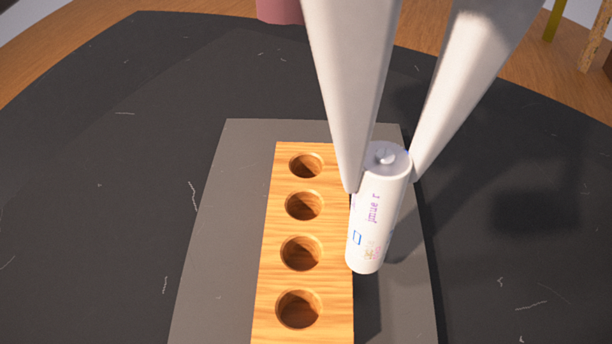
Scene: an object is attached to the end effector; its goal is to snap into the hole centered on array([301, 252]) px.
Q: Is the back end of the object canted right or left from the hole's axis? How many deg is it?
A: 3.1° left
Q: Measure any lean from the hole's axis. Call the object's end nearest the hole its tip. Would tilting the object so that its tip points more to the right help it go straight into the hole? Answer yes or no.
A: no
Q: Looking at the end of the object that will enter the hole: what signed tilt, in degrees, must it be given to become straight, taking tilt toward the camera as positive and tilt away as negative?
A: -3.0°
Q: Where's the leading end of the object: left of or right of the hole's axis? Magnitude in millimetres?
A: 23 mm right
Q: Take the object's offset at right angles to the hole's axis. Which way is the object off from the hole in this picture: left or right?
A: right
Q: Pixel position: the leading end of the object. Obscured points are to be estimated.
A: (364, 257)
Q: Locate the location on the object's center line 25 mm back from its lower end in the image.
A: (373, 217)
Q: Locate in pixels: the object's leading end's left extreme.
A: (345, 254)
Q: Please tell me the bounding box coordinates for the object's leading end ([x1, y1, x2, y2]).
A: [345, 241, 383, 274]
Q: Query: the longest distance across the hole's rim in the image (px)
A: 39
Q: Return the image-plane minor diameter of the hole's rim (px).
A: 35
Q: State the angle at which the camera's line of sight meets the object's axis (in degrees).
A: 29.7
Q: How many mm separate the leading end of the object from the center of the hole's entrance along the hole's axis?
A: 2 mm
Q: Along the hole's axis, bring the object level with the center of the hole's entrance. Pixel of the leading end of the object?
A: (363, 259)
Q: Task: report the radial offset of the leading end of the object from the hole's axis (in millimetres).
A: 23
